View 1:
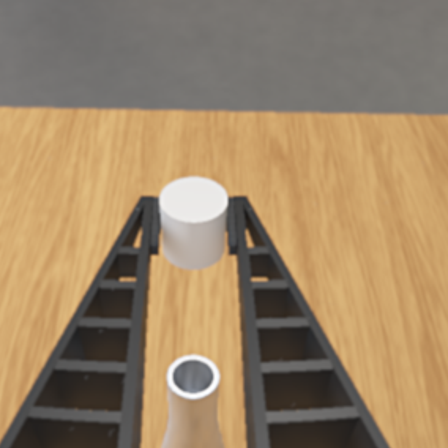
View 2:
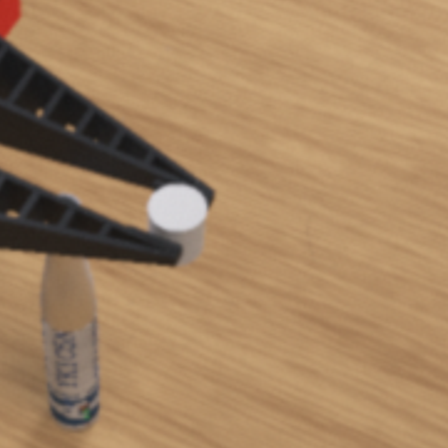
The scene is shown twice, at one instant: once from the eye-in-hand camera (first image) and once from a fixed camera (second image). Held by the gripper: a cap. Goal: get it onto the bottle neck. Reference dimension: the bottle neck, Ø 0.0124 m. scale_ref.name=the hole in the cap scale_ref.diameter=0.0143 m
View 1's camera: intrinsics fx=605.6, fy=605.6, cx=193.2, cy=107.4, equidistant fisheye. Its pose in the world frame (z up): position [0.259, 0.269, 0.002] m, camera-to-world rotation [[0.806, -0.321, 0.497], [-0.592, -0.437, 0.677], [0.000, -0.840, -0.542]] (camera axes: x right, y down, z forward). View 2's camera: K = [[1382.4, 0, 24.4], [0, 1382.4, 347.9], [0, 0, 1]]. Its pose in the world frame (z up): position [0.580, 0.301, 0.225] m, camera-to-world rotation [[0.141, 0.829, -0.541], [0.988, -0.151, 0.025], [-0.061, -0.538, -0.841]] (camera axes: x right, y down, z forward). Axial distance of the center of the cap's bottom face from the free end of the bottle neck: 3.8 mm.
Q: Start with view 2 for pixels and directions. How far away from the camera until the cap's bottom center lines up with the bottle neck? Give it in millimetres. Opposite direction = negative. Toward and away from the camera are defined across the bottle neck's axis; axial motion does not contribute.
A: 17.7
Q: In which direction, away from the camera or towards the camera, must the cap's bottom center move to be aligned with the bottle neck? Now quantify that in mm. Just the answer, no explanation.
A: 17.7 mm away
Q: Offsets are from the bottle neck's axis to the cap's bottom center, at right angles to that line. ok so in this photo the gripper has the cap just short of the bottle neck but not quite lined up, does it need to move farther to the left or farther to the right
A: farther to the left
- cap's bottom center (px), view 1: [193, 247]
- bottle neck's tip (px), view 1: [193, 376]
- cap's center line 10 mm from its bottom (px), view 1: [193, 221]
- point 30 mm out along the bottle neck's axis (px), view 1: [192, 298]
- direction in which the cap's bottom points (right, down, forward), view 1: [0.00, 0.84, 0.54]
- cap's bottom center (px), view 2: [175, 243]
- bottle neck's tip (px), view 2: [62, 207]
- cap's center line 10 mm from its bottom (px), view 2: [176, 224]
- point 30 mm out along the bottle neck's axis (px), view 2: [58, 146]
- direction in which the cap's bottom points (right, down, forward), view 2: [0.06, 0.54, 0.84]
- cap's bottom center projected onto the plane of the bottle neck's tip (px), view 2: [175, 251]
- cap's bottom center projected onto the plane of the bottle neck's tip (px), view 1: [193, 256]
